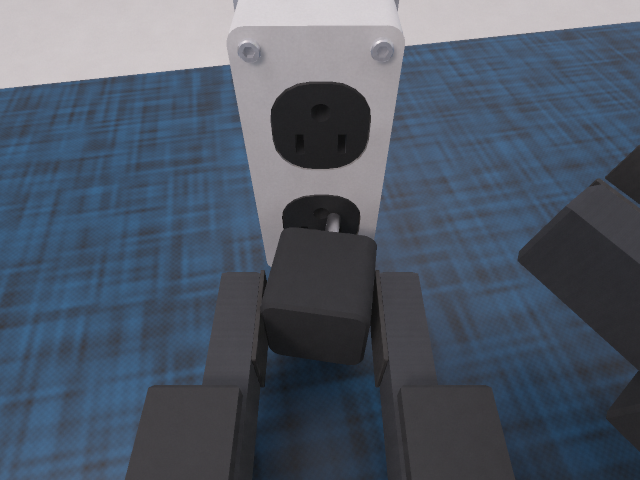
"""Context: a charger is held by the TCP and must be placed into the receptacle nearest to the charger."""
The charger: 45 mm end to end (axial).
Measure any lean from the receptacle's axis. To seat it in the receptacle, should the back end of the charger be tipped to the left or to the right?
right
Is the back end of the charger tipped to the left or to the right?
left
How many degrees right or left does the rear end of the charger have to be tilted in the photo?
9° right.
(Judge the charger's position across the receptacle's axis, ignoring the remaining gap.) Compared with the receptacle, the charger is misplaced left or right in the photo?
Right
